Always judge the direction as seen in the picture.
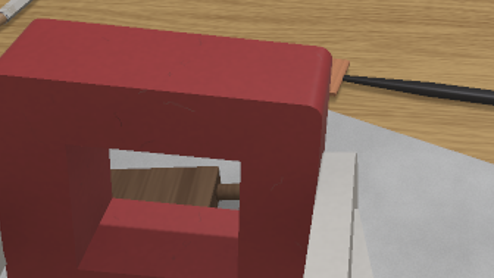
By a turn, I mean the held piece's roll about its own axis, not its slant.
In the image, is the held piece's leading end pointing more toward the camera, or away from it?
away

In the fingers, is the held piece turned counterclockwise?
no

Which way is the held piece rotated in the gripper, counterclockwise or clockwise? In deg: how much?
6.2° clockwise
